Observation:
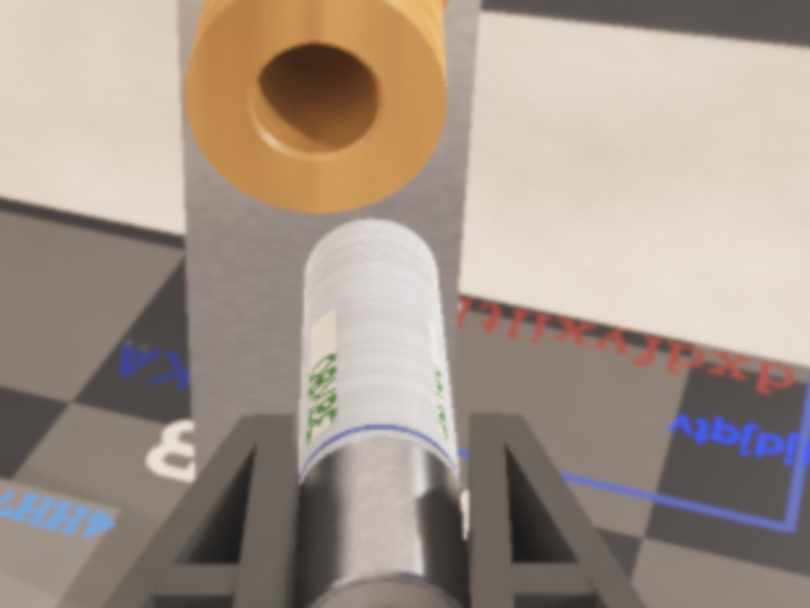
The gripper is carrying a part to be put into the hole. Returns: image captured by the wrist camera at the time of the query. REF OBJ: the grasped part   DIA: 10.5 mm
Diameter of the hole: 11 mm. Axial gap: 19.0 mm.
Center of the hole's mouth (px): (316, 102)
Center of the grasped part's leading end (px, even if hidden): (370, 275)
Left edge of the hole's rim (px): (253, 98)
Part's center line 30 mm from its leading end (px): (379, 500)
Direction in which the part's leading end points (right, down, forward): [-0.05, -0.46, 0.89]
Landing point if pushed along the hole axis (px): (374, 155)
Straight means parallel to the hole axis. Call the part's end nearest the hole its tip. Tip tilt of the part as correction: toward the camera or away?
As correction, the tip should be tilted 6° toward the camera.
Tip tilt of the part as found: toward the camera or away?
As found, the tip is tilted 6° away from the camera.
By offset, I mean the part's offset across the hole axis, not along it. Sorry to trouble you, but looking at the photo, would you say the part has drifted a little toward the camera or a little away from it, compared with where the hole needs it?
away
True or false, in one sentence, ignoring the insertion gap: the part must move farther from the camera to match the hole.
False, it must not move farther from the camera.
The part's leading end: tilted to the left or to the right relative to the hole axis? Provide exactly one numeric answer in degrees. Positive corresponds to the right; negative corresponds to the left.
-2
